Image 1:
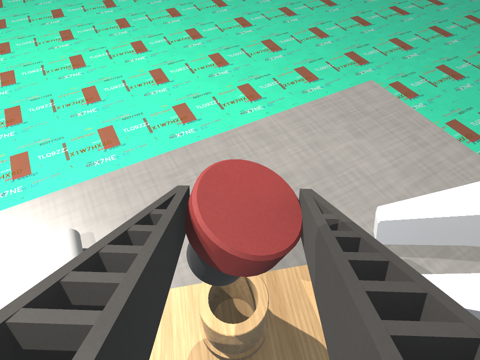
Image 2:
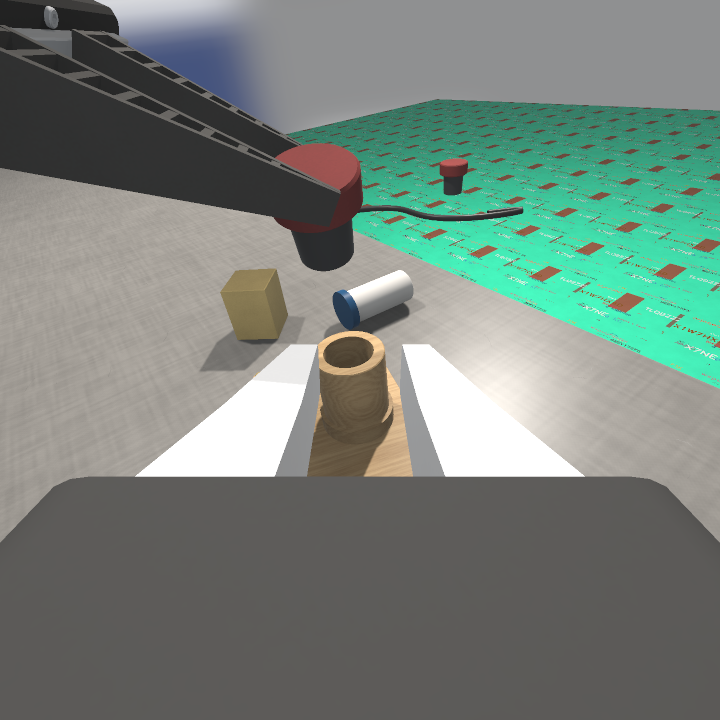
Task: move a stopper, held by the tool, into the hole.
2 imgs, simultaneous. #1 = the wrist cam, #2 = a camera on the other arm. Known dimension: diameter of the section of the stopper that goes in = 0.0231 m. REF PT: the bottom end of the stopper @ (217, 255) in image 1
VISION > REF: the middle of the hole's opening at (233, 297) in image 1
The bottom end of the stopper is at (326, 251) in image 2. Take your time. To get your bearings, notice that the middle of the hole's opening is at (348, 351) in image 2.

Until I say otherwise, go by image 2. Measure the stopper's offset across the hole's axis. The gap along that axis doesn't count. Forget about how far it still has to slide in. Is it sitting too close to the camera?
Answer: No

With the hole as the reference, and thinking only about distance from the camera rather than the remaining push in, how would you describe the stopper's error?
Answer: Further from the camera than the target

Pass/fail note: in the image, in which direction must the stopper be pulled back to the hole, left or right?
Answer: Right

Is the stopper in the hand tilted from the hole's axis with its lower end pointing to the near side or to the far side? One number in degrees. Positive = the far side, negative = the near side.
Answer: 19
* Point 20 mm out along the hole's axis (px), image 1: (232, 280)
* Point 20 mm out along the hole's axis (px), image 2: (342, 314)
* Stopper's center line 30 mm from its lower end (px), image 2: (312, 182)
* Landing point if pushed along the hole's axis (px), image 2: (342, 345)
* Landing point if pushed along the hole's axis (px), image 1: (222, 302)

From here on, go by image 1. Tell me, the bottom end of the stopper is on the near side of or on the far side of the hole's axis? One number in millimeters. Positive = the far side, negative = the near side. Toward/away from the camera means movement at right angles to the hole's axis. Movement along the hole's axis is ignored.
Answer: -2

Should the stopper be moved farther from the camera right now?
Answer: Yes
